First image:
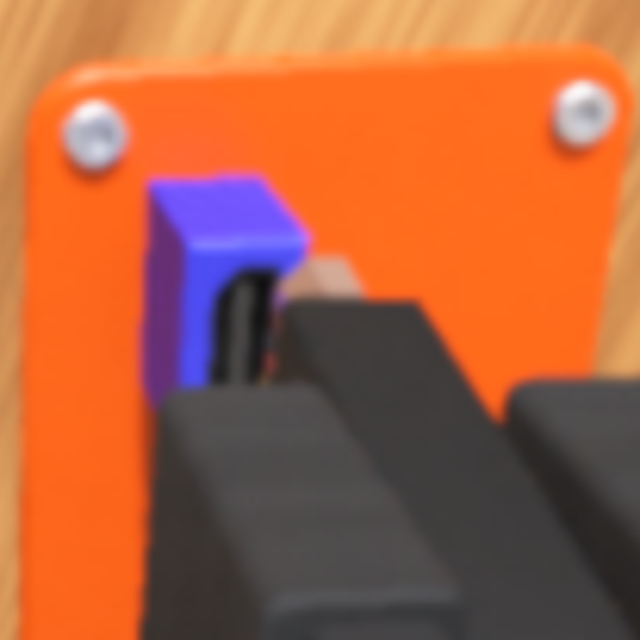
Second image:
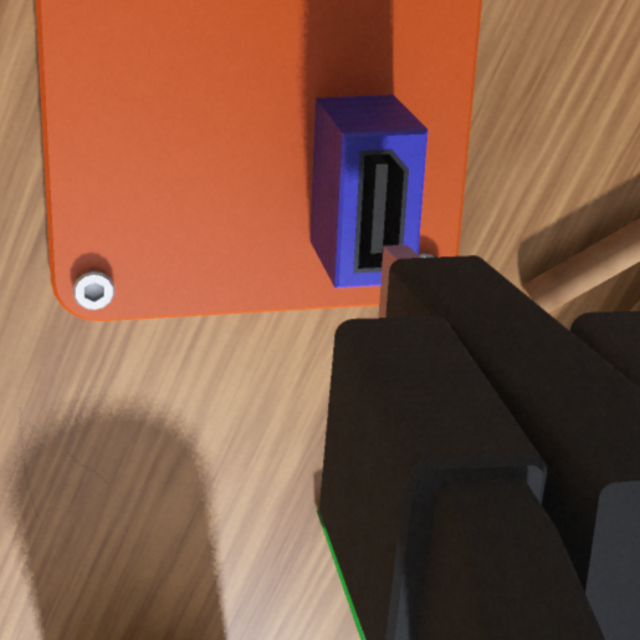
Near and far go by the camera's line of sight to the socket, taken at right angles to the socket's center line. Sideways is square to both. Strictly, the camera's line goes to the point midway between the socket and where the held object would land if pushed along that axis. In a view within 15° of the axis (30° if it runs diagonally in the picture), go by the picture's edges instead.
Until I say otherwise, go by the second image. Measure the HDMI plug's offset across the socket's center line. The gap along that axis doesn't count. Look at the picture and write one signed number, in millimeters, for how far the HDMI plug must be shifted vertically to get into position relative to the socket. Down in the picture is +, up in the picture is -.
-6.4 mm

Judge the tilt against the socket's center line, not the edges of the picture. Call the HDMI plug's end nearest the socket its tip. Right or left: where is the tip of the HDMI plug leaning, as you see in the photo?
left

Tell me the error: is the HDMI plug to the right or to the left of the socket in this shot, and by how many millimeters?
To the left, 0.7 millimeters

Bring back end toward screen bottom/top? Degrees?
Toward screen bottom, 5°

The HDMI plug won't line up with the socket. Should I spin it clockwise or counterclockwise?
Spin it 2° counterclockwise.

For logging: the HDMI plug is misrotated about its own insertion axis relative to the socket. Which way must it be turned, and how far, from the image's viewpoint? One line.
counterclockwise 2 degrees

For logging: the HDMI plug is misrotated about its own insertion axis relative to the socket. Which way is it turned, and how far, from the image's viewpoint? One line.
clockwise 2 degrees
